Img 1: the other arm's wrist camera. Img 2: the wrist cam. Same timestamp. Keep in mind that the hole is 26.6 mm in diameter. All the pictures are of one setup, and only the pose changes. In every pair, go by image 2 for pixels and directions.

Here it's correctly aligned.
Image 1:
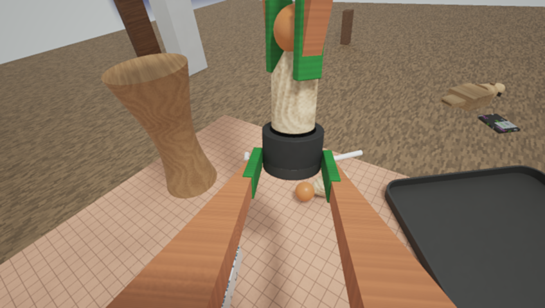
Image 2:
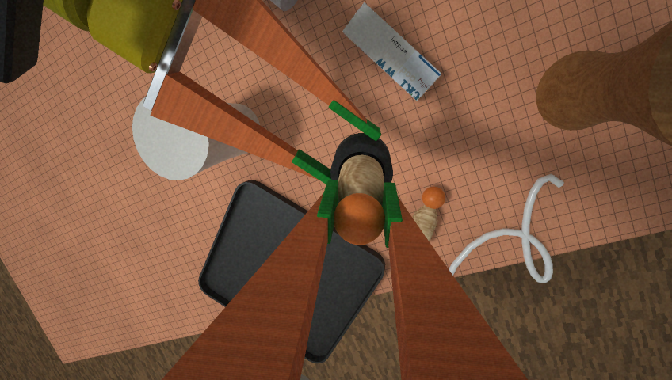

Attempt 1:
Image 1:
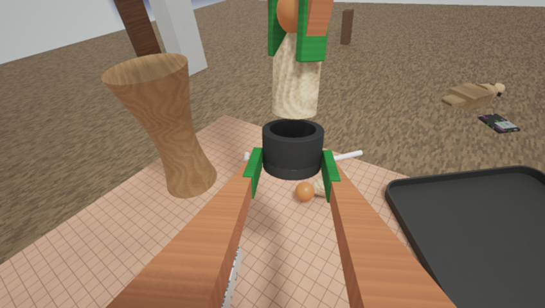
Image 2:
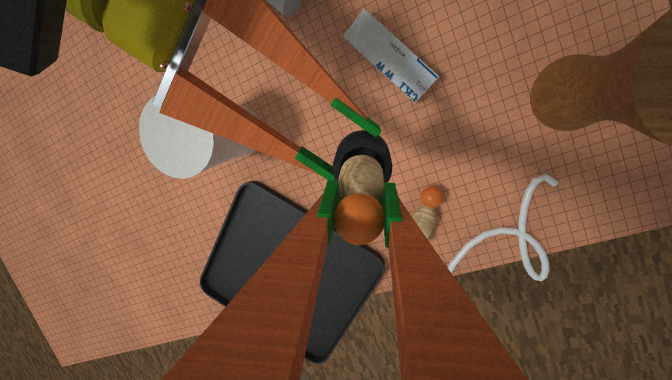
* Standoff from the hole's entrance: 9.5 mm

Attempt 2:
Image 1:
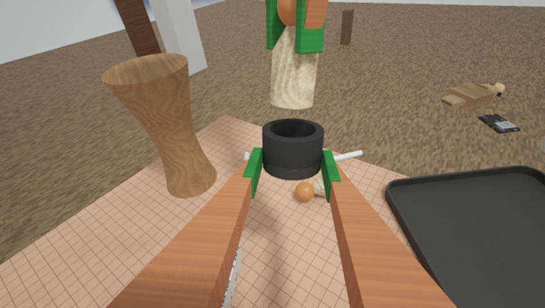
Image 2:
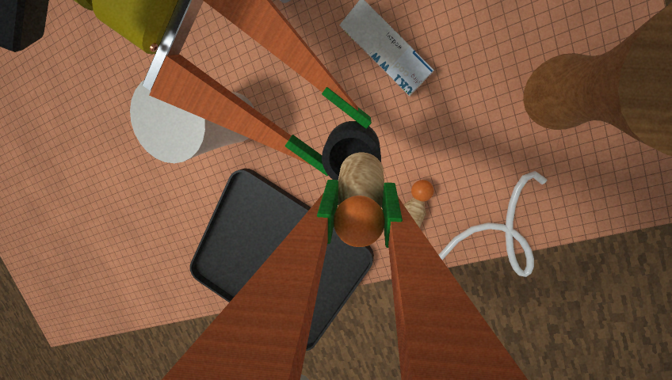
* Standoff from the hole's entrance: 12.2 mm

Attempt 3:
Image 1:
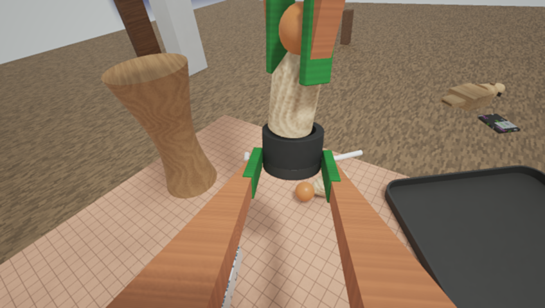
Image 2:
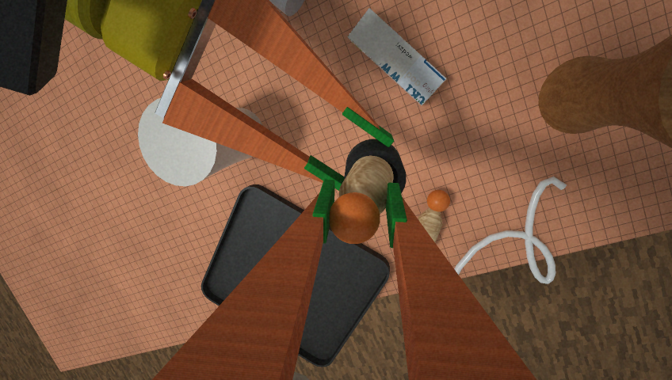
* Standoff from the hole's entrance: 2.4 mm

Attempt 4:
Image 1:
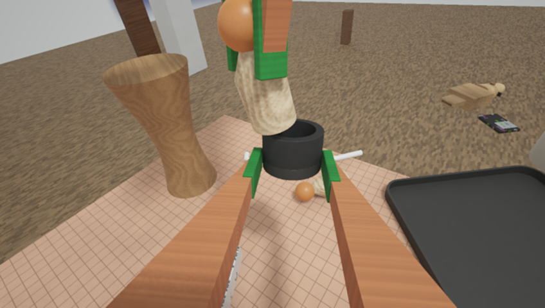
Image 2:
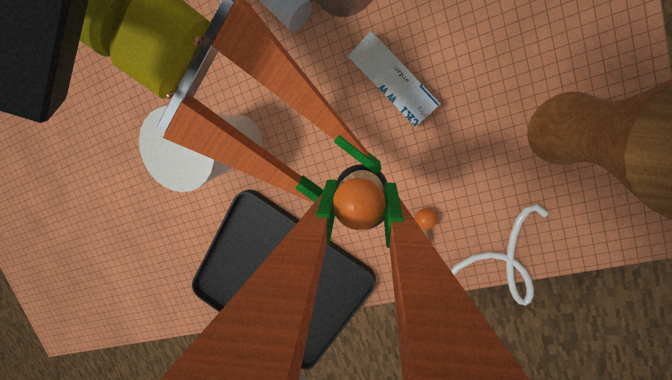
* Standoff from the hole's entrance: 6.4 mm
